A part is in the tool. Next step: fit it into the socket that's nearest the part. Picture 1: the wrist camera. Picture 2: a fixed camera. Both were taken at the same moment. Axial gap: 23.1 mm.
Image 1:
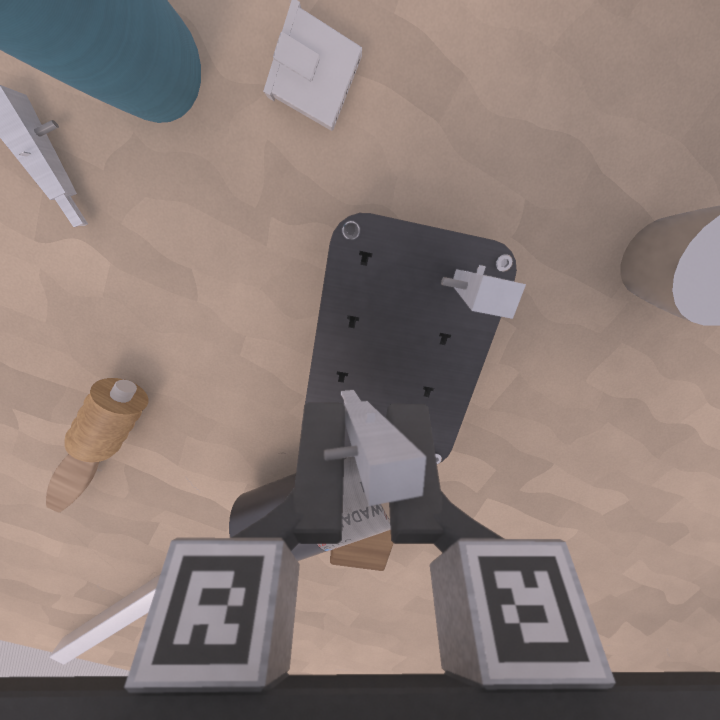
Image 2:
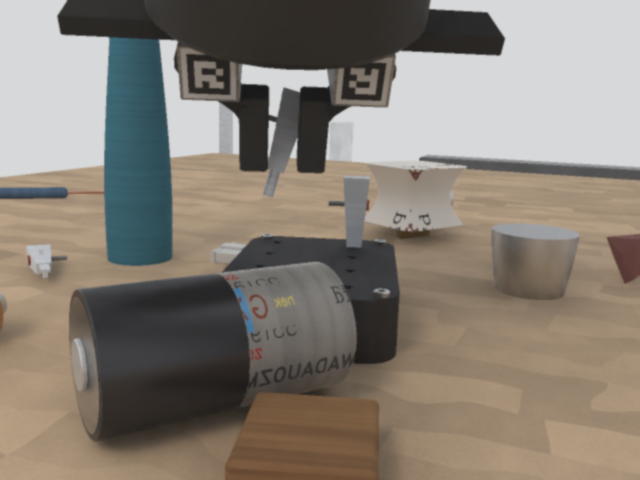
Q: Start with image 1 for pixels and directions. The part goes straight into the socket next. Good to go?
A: No. Tilt the part's back end 15° left and 5° to the far side, pivoting on its leading end. Turn it 10° clockwise, as seen from its back end. Shift the part 2.0 mm left and 5.5 mm to the far side. Then guide it straight in.
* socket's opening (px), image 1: [341, 377]
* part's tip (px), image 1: [347, 396]
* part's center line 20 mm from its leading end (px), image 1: [369, 434]
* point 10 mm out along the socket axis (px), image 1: [340, 391]
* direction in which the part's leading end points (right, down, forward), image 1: [-0.27, -0.30, 0.91]
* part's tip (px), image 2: [268, 196]
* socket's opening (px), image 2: [260, 266]
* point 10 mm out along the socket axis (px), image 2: [260, 237]
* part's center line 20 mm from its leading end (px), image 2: [284, 139]
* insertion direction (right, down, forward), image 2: [-0.03, 0.98, 0.20]
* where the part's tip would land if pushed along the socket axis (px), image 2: [267, 262]
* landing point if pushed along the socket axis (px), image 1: [348, 362]
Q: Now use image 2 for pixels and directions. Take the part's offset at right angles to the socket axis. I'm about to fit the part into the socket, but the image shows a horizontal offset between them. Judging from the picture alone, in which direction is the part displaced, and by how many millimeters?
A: Right, 2.3 mm.
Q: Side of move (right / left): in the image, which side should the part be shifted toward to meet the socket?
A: Left
